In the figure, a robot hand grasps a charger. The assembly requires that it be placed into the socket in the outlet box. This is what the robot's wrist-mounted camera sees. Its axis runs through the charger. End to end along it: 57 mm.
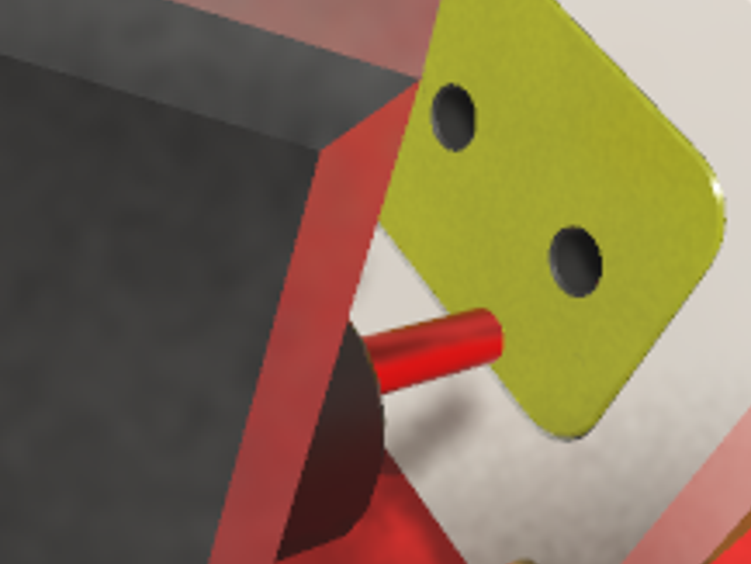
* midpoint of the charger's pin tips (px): (417, 251)
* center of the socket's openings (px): (512, 187)
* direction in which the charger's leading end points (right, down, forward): [0.68, -0.17, 0.72]
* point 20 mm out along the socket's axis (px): (330, 211)
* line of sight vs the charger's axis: 50 deg

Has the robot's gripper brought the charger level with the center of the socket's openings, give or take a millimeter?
no
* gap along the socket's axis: 15.0 mm
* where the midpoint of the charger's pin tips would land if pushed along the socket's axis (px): (547, 228)
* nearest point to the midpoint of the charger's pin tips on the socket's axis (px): (380, 204)

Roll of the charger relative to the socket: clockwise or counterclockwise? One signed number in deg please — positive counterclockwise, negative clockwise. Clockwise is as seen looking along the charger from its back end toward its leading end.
2

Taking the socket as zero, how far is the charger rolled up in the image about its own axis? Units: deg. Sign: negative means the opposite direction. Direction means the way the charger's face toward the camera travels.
2

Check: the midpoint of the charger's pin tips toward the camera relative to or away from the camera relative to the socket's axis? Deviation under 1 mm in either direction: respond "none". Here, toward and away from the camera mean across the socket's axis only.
toward

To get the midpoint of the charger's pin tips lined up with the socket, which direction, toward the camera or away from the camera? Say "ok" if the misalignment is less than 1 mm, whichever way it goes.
away

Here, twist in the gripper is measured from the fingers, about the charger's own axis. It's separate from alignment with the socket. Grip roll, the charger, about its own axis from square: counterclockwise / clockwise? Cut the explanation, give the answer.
clockwise
